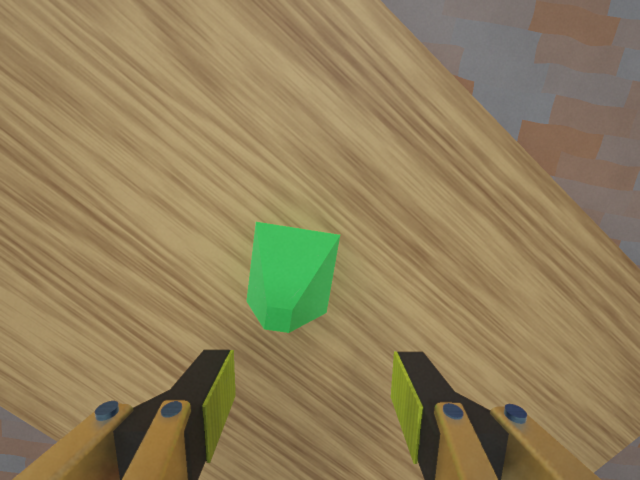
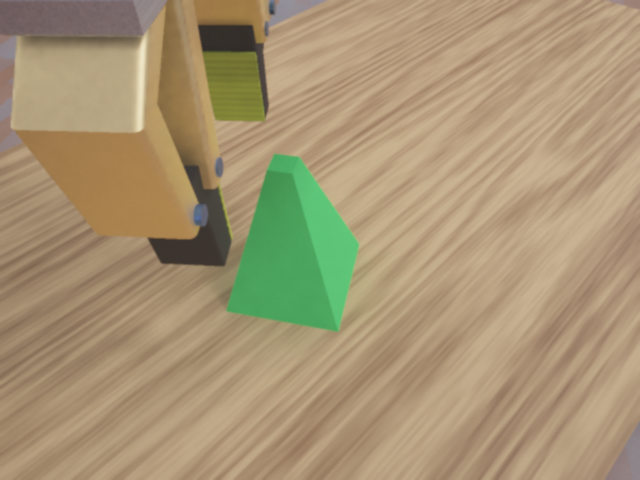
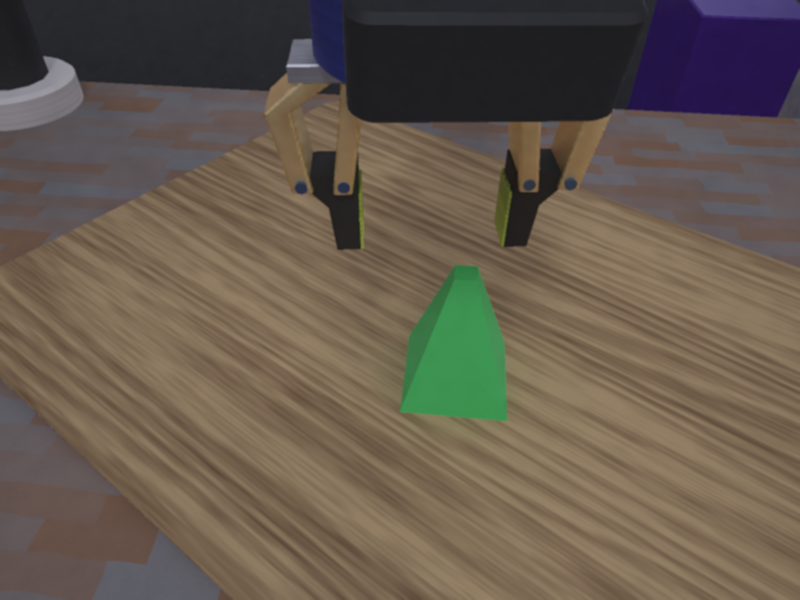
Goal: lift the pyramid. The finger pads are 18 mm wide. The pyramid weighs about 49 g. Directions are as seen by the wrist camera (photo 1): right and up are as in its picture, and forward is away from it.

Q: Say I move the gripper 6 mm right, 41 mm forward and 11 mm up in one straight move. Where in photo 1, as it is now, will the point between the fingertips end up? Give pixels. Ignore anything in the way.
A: [327, 312]

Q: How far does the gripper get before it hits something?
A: About 24 mm

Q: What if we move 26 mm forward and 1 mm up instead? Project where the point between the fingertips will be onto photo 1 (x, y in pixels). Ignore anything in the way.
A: [315, 344]

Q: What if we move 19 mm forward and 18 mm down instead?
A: [314, 396]

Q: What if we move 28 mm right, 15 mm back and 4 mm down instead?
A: [407, 408]

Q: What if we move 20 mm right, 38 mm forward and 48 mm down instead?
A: [358, 438]

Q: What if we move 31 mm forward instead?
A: [315, 341]

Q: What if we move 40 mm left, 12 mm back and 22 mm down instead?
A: [180, 464]

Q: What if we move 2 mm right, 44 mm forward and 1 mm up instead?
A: [319, 332]
